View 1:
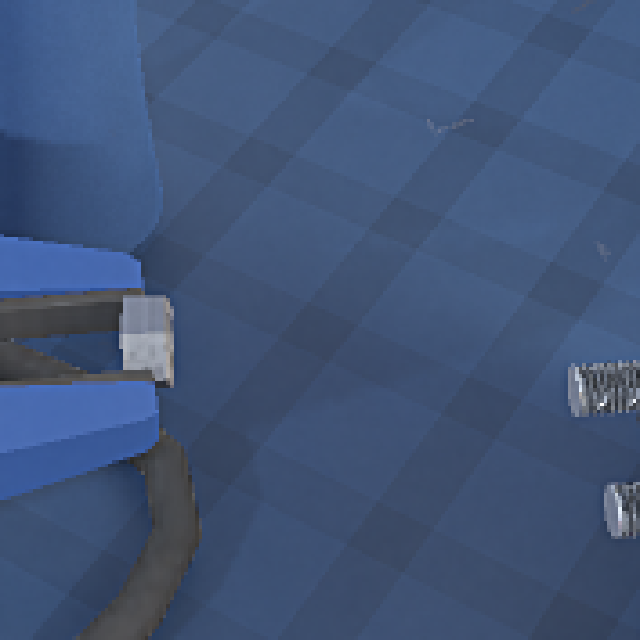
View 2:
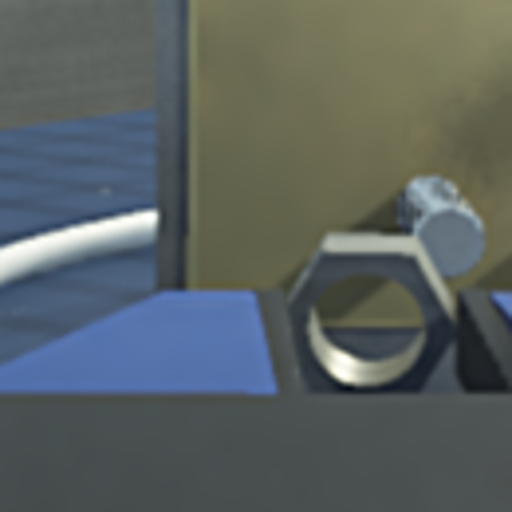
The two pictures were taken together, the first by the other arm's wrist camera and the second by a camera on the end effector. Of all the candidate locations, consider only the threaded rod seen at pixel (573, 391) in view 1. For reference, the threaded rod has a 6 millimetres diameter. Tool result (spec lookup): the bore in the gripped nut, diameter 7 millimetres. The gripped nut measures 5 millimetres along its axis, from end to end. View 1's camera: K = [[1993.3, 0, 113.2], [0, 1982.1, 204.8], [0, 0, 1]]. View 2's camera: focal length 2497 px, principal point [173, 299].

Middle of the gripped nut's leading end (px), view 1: [170, 342]
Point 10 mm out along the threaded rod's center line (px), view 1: [484, 399]
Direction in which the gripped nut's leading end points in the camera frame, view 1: [1.00, -0.04, -0.09]
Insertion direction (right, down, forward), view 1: [1.00, -0.09, 0.03]
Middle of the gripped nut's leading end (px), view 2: [370, 308]
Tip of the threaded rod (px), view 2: [448, 242]
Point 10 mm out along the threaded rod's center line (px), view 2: [462, 264]
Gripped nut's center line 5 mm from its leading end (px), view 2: [366, 328]
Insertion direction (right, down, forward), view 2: [0.01, -0.19, 0.98]
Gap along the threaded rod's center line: 44.1 mm
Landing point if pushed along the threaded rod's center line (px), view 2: [331, 200]
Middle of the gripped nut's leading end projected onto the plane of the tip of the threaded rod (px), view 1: [556, 308]
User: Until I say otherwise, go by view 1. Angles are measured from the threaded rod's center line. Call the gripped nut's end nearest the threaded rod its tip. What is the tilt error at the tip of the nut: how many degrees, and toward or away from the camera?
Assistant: 6° toward the camera
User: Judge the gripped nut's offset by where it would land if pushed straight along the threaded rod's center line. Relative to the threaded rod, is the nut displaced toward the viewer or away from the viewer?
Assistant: Away from the viewer
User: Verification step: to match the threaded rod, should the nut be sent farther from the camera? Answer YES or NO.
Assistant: NO
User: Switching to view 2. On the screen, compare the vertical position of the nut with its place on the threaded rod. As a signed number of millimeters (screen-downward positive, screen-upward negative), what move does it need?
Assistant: +3.4 mm
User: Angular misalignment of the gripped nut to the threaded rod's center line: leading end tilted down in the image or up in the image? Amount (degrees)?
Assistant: Up, 3°
